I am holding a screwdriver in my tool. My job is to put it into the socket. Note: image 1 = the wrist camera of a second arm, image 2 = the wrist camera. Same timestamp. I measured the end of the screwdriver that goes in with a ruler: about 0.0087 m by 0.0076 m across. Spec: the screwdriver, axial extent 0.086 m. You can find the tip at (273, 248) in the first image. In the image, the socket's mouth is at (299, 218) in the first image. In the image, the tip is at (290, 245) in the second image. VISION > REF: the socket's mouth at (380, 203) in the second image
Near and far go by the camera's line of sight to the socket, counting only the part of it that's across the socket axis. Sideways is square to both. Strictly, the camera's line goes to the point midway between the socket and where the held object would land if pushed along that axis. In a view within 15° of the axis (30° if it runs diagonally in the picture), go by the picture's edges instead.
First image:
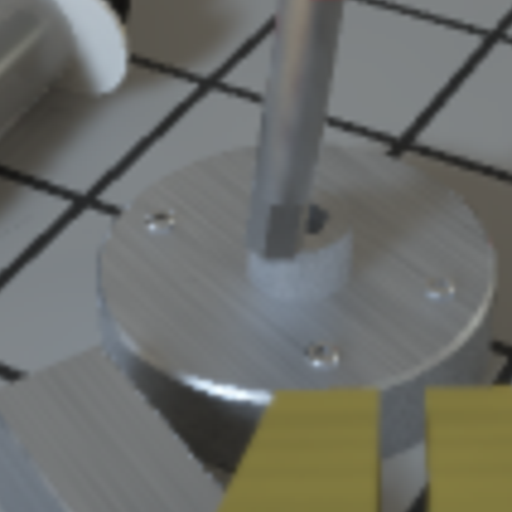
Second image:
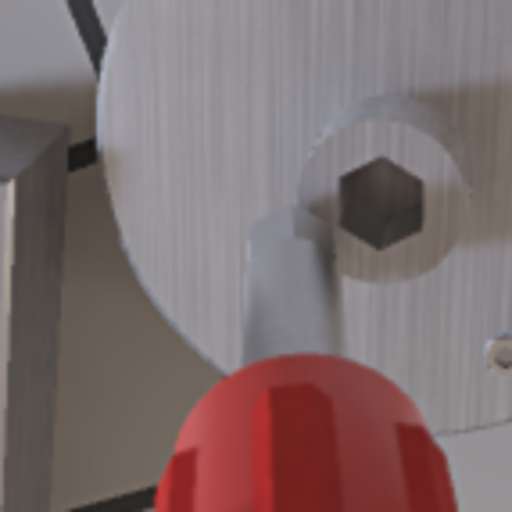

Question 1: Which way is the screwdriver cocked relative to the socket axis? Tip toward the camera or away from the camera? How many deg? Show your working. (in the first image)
If it were straight, the screwdriver would be seen about 51° from end-on
It's seen about 56° from end-on
Its rear end leans 56 - 51 = 5° away from the camera, so its tip points toward the camera
Answer: Toward, 5 degrees
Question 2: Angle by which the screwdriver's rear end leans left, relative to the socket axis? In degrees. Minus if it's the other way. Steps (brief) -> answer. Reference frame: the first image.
Tip at (273, 248)
30 mm back along its center line: (302, 62)
If it were straight, that would be at (268, 71)
The difference has a component of 33.3 px right
At about 7.49 px/mm, that's 33.3 / 7.49 = 4.4 mm
Its rear end leans asin(4.4 / 30) = 8° that way, so its tip points left
Answer: -8
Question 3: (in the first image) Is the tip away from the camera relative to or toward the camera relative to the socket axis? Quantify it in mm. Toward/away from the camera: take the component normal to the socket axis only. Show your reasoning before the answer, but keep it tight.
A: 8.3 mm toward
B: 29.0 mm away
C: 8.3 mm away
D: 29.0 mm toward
The first image: tip at (273, 248), socket at (299, 218)
The second image: tip at (290, 245), socket at (380, 203)
Let g be the gap along the axis, d the offset away from the first image's camera, and s the offset to the right in the first image
s ≈ -3.9 mm
In the first image it looks -4.2 mm out along the axis: 0.78 g + 0.62 d + 0.01 s = -4.2
In the second image it looks 6.3 mm out along the axis: 0.31 g - 0.88 d + 0.35 s = 6.3
Solving: g = 1.2 mm, d = -8.3 mm
Answer: A
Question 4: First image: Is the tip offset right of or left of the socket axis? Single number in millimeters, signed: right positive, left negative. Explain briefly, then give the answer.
Tip at (273, 248), socket at (299, 218)
Gap along the axis ≈ 1.2 mm
Pushed straight in, it lands at (273, 255)
Its miss has a component of 26.7 px left
Scale that way ≈ 6.9 px/mm
Offset = 26.7 / 6.9 = 3.9 mm
Answer: -3.9
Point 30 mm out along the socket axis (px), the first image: (297, 44)
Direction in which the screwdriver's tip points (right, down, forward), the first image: [-0.15, 0.85, 0.50]
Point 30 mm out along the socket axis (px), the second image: (339, 321)
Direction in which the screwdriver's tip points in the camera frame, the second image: [-0.02, -0.45, 0.89]
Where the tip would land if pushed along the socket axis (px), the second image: (292, 241)
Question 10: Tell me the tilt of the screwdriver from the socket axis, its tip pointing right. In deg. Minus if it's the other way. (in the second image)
-10
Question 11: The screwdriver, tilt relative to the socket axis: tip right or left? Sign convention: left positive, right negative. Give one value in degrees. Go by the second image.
10
